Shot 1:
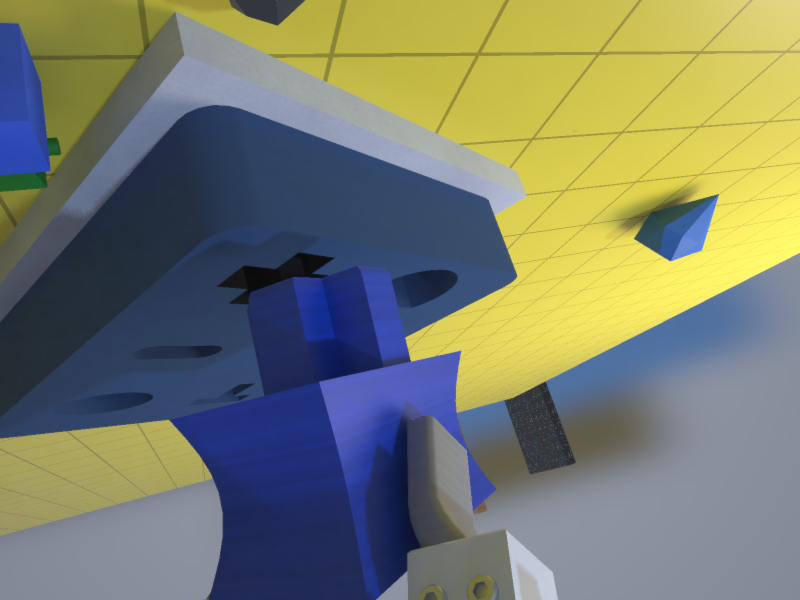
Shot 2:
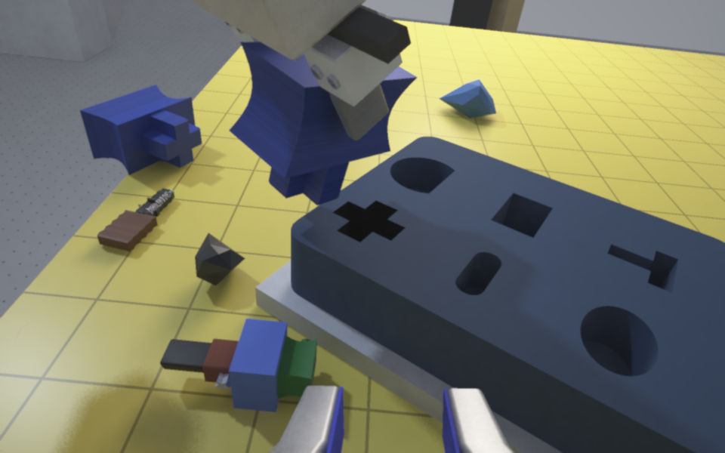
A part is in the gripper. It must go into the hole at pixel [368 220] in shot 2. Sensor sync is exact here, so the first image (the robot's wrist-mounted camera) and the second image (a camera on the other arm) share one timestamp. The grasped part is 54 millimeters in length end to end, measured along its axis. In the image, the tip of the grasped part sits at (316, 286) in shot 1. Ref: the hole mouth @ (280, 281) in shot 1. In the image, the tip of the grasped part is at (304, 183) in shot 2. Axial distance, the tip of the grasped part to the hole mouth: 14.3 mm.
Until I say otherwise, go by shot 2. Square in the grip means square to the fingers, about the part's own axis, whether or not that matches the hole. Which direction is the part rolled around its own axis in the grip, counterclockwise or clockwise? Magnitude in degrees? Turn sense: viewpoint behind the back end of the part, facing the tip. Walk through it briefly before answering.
Across its tip, its midline runs from (283, 166) to (326, 202)
Square in the fingers, that would run from (286, 165) to (324, 203)
So it's rolled about 5° counterclockwise
Final answer: 5° counterclockwise
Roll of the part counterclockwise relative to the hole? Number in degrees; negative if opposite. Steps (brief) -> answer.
Across its tip, its midline runs from (283, 166) to (326, 202)
Matched to the hole, that would run from (279, 167) to (330, 200)
So it's rolled about 10° clockwise
Final answer: -10
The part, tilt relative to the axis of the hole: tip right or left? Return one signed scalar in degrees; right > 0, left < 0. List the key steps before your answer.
Tip at (304, 183)
30 mm back along its center line: (320, 120)
If it were straight, that would be at (305, 117)
The difference has a component of 14.9 px right
At about 2.59 px/mm, that's 14.9 / 2.59 = 5.8 mm
Its back end leans asin(5.8 / 30) = 11° that way, so its tip points left
Final answer: -11
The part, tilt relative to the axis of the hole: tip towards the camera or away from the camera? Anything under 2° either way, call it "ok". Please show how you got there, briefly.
If it were straight, the part would be seen about 58° from end-on
It's seen about 58° from end-on
Its back end leans 58 - 58 = 0°
Final answer: ok
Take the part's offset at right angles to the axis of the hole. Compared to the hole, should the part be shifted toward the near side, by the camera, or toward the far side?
Toward the near side, 3.2 mm.
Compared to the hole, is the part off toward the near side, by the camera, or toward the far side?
Toward the far side, 3.2 mm.
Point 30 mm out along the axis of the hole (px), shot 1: (306, 390)
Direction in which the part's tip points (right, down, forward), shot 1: [-0.24, -0.96, 0.13]
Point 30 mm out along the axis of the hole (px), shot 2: (375, 160)
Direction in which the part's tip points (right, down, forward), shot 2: [-0.28, 0.77, 0.57]
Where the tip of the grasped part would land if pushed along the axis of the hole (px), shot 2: (304, 211)
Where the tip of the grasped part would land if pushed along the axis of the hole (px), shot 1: (300, 227)
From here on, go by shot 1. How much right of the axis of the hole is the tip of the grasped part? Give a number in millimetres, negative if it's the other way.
7.8
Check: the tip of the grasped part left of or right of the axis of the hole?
Right
